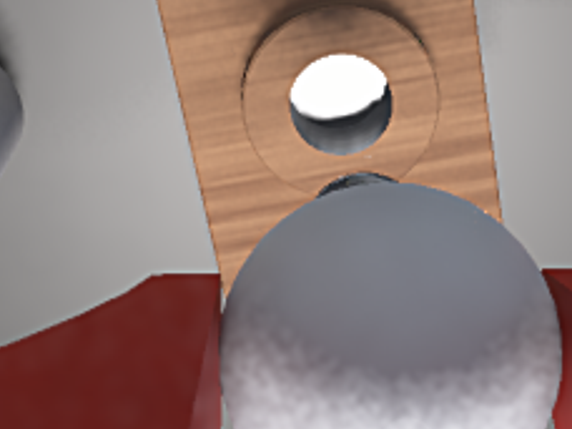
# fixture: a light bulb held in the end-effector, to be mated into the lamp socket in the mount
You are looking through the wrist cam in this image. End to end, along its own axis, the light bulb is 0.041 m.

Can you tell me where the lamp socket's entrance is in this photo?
(341, 106)
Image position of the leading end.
(363, 225)
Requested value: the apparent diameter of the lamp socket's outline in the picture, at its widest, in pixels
103 px
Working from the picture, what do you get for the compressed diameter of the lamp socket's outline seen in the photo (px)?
99 px
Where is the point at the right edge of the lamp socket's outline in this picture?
(391, 95)
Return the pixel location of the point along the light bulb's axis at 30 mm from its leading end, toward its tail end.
(391, 366)
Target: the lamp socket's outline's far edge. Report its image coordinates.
(351, 154)
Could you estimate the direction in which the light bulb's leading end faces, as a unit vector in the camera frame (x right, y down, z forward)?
[-0.07, -0.40, 0.91]
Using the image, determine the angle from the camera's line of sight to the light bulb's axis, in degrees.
22°
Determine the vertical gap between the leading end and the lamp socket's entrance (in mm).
43.2 mm
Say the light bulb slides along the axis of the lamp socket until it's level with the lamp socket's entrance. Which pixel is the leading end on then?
(338, 102)
